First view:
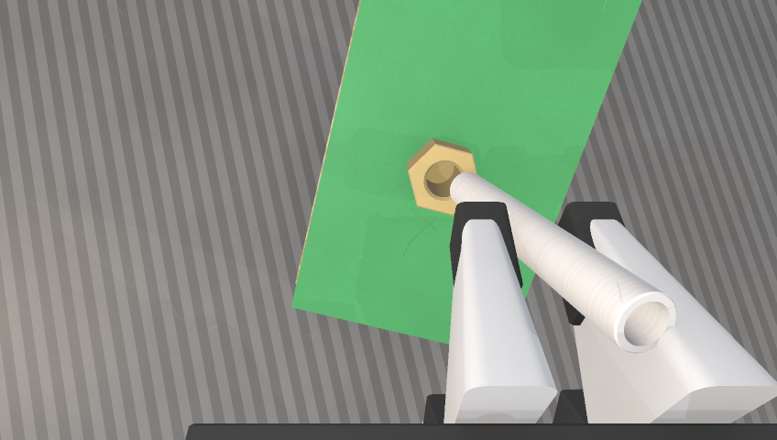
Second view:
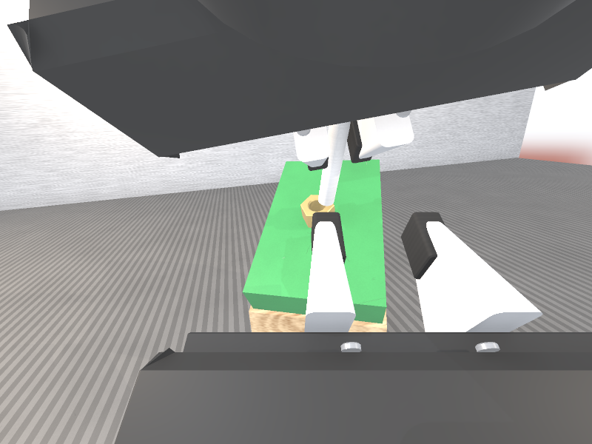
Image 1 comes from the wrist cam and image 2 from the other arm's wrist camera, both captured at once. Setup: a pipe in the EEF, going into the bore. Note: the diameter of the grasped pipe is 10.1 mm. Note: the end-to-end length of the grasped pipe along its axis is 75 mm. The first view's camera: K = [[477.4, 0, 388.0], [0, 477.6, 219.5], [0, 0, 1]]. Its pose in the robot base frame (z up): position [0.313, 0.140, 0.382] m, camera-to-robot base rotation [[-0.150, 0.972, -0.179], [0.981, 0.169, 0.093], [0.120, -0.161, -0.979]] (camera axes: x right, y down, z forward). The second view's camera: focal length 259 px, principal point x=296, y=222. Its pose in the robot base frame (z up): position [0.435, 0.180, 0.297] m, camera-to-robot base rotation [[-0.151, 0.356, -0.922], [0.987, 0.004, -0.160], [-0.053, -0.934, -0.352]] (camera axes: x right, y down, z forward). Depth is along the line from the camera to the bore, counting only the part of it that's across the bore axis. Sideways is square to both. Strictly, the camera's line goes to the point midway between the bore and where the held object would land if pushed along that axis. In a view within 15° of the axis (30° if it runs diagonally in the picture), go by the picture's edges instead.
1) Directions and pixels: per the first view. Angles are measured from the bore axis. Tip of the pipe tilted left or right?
Left
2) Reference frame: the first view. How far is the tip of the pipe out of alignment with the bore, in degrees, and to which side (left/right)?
9 degrees, left
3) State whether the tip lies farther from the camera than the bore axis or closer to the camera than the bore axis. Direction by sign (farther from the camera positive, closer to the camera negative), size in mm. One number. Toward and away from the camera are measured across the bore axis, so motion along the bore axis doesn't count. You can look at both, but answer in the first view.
+4.3
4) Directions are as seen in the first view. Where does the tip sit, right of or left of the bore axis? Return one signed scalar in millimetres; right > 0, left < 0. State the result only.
+4.3
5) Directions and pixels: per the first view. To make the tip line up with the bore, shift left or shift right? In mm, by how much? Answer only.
left, 4.3 mm
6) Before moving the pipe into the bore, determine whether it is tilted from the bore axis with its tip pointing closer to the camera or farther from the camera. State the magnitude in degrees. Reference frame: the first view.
closer, 7 degrees
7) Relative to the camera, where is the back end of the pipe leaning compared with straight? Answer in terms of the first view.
Away from the camera
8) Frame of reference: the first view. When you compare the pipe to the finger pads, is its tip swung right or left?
left
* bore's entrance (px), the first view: x=444, y=180
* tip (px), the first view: x=466, y=189
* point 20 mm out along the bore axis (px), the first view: x=453, y=198
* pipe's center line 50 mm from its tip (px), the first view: x=557, y=257
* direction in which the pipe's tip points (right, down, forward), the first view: [-0.19, -0.32, 0.93]
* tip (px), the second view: x=326, y=200
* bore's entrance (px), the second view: x=317, y=204
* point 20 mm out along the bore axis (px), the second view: x=313, y=180
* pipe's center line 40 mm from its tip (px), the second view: x=336, y=144
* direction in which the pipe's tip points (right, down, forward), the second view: [-0.04, 0.66, 0.75]
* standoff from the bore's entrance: 3.9 mm
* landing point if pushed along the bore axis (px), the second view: x=326, y=204
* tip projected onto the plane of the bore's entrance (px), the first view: x=464, y=185
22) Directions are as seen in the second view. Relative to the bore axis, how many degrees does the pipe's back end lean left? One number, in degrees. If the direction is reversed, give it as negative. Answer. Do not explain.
-11
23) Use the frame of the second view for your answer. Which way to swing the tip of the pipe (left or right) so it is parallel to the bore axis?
right
